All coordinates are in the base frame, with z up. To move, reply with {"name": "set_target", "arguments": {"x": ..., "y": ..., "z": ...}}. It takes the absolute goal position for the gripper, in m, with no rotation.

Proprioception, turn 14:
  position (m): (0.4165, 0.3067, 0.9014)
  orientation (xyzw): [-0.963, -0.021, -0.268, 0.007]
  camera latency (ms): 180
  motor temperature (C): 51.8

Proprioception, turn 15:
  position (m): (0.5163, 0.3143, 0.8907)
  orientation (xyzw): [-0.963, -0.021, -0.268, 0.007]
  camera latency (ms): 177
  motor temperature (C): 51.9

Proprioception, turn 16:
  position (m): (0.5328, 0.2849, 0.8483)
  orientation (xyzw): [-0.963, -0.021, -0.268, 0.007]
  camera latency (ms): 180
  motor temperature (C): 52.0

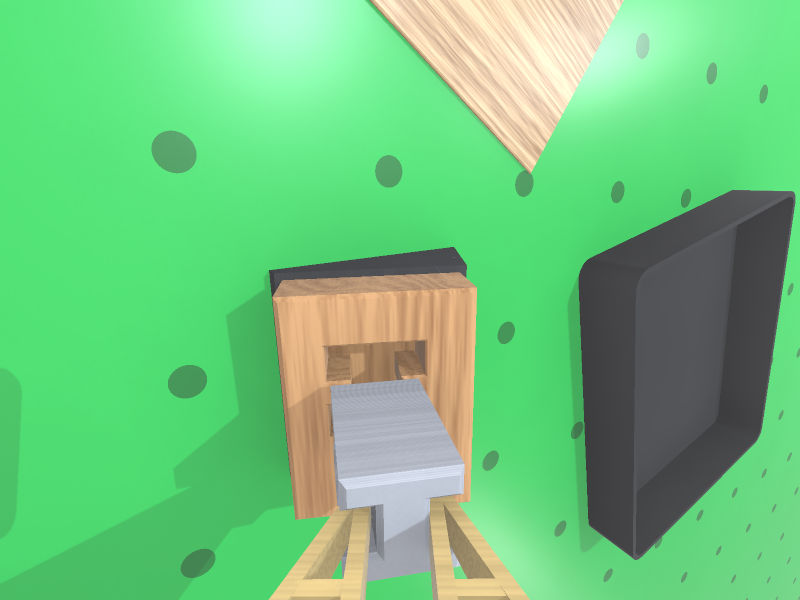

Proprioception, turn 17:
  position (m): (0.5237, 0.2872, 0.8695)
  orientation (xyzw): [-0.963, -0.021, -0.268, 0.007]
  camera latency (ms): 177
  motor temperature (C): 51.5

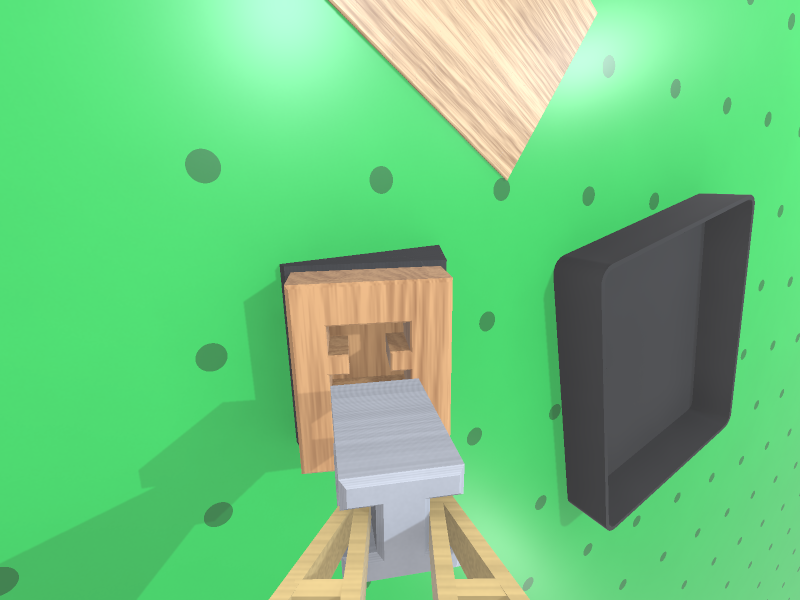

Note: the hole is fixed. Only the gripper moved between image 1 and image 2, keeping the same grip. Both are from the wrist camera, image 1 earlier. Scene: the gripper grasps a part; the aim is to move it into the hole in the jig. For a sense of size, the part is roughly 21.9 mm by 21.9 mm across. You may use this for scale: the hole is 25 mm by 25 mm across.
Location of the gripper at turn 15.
(0.5163, 0.3143, 0.8907)

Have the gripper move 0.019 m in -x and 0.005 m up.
{"name": "set_target", "arguments": {"x": 0.5047, "y": 0.2872, "z": 0.8745}}
